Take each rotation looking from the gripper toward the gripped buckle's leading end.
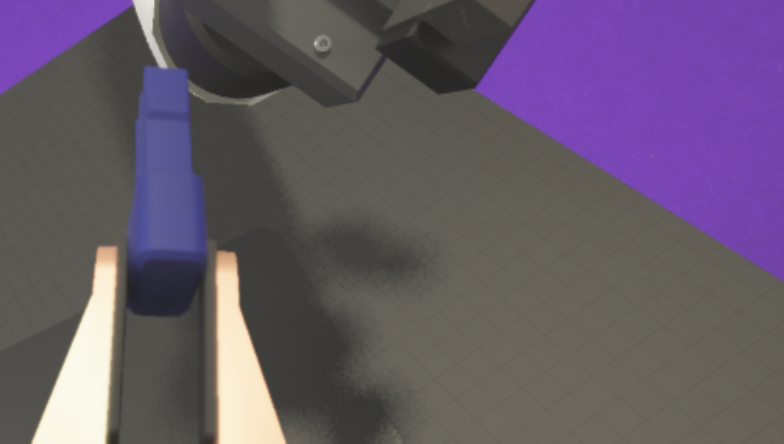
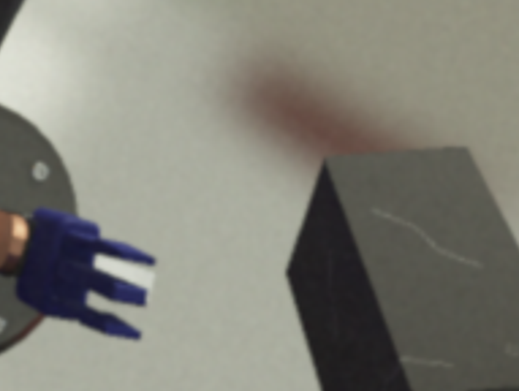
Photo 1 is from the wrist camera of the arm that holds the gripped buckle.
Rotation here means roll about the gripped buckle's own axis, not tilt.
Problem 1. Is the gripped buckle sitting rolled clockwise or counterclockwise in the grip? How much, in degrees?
5.3° clockwise

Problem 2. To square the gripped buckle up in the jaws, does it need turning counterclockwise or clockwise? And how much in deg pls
5.3° counterclockwise

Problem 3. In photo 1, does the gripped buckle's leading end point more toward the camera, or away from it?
away
